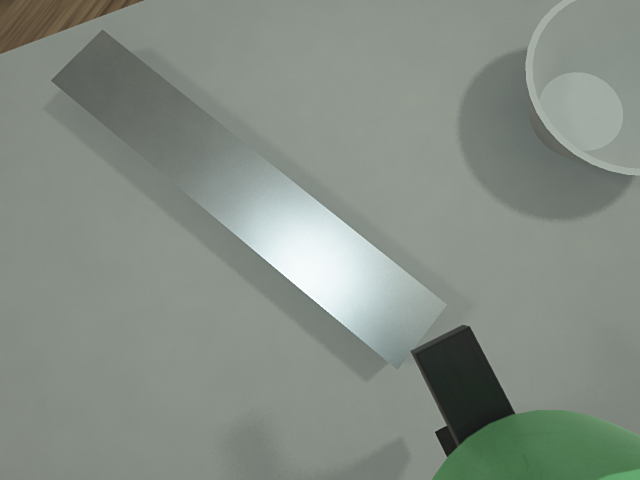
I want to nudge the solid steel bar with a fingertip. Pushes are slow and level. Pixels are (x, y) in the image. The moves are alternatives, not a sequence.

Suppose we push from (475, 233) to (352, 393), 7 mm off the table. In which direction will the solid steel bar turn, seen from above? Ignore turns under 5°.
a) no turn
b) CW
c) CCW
b

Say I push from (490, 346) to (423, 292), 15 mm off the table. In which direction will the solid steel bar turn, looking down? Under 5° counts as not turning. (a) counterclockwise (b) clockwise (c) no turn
c

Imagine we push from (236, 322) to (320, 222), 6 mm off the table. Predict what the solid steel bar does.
It slides, and turns counterclockwise by about 20° (seen from above).

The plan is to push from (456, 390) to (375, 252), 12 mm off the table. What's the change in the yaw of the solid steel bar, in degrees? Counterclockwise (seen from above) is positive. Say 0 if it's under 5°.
8

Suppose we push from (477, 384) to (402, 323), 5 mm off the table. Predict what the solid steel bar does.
It slides along with almost no turn.
